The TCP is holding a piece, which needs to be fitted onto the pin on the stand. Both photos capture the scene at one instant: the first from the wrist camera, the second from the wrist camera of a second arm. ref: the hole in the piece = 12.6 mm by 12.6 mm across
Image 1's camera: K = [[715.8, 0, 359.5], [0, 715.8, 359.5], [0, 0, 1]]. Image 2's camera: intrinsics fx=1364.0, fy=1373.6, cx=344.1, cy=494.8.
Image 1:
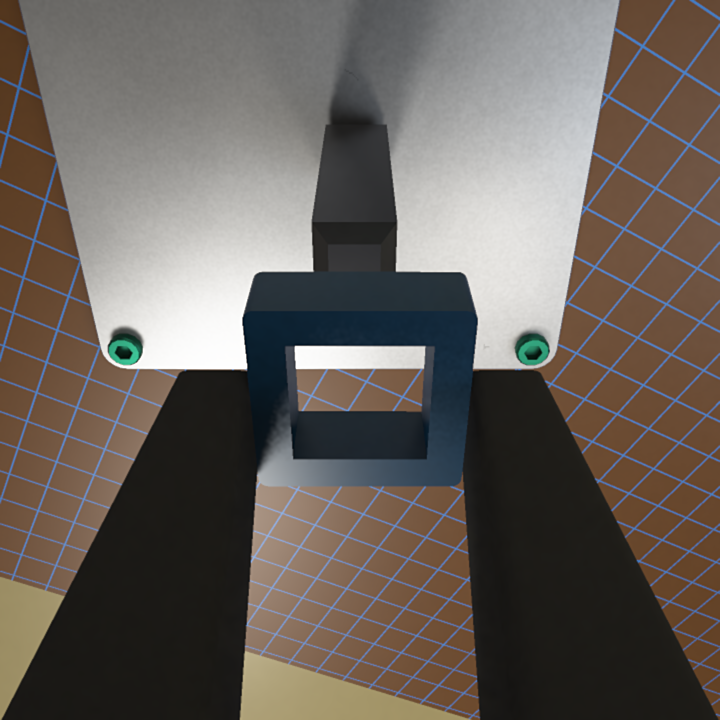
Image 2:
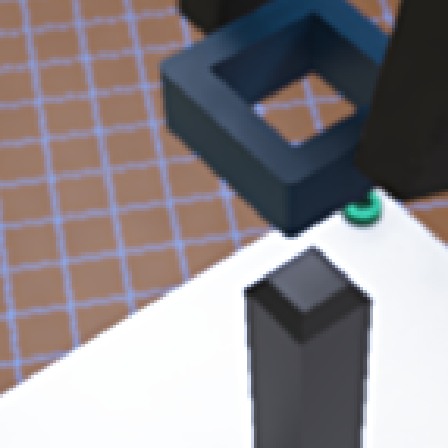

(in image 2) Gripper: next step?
It's lined up and straight, so guide it straight on.
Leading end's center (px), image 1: [360, 360]
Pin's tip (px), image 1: [354, 268]
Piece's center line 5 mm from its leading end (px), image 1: [359, 390]
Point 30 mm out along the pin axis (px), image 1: [351, 423]
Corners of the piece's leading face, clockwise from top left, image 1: [252, 270], [468, 270], [452, 437], [267, 437]
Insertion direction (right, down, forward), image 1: [0.00, -0.55, 0.83]
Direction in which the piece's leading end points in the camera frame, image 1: [0.00, -0.55, 0.83]
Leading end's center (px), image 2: [304, 137]
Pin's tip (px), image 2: [307, 280]
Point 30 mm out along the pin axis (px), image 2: [307, 57]
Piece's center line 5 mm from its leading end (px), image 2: [304, 96]
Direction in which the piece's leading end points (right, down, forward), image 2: [-0.03, 0.53, 0.85]
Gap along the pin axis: 20 mm
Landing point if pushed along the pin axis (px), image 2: [304, 276]
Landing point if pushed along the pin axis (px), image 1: [360, 269]
